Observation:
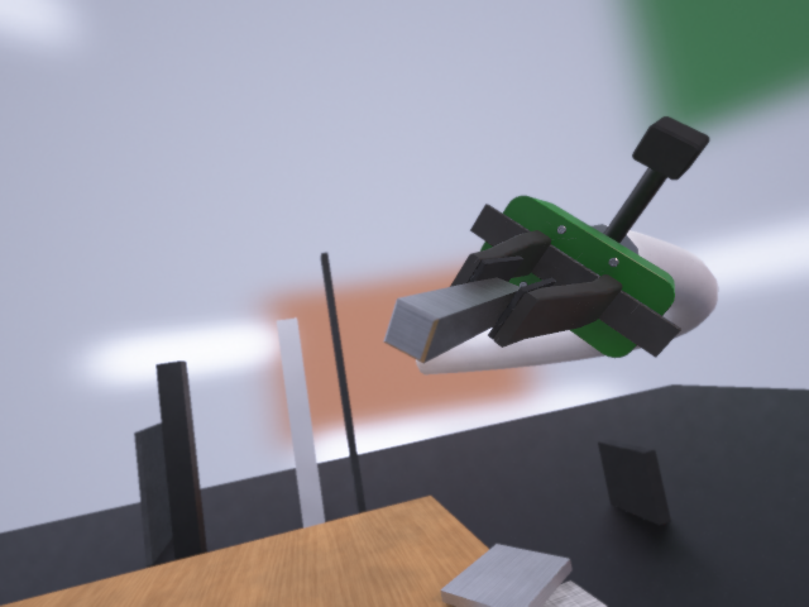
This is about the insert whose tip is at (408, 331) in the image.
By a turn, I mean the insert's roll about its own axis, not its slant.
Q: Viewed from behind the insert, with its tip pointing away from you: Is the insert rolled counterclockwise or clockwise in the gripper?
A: Clockwise

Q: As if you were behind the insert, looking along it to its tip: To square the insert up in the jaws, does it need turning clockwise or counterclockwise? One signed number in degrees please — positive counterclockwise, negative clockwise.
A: 13

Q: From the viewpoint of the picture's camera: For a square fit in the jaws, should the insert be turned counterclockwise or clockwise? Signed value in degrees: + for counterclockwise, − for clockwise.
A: -13
